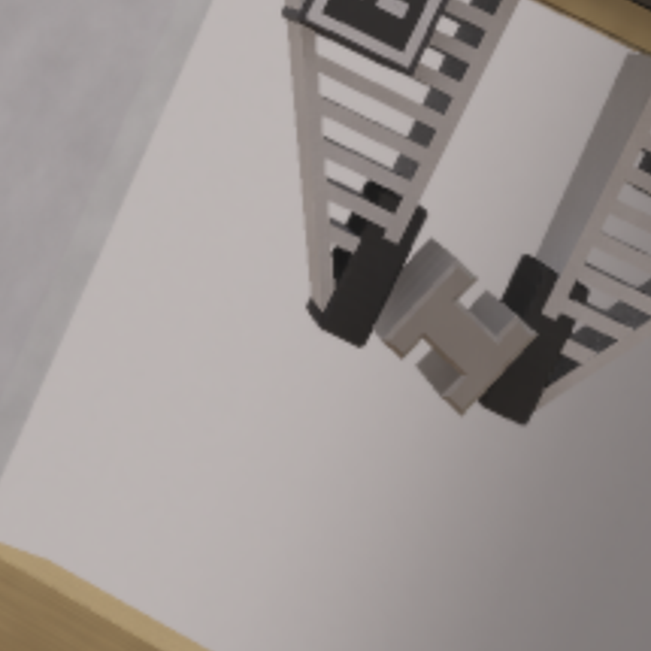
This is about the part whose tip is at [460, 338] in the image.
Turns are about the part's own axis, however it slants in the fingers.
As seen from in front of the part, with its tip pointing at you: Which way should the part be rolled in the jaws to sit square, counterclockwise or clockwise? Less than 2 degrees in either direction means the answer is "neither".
counterclockwise
